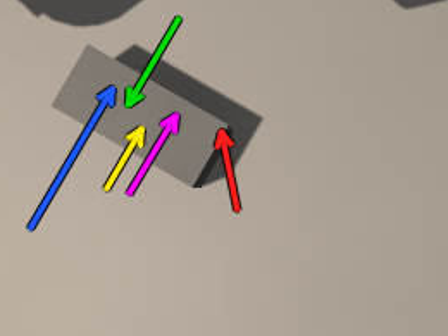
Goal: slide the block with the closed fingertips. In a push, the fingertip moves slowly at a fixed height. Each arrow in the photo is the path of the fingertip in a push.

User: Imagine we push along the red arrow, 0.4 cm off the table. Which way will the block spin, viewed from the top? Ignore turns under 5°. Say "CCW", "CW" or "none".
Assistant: CCW
